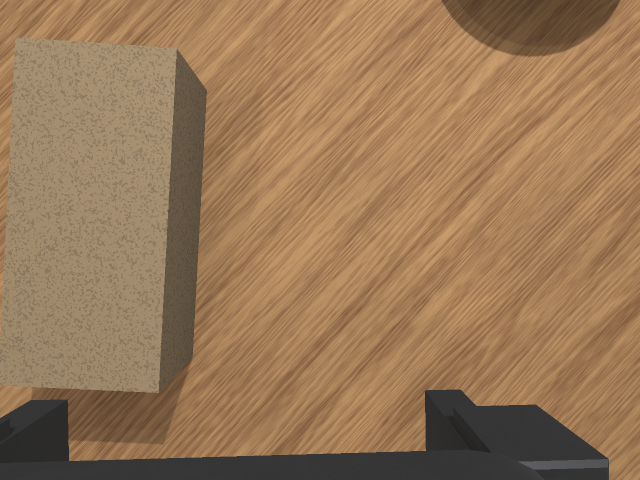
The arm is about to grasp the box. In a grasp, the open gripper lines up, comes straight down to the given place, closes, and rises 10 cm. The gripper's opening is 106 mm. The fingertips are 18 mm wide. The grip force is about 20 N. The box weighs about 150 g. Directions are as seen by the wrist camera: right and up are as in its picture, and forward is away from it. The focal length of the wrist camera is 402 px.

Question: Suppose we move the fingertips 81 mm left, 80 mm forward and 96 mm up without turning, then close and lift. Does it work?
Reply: Yes.
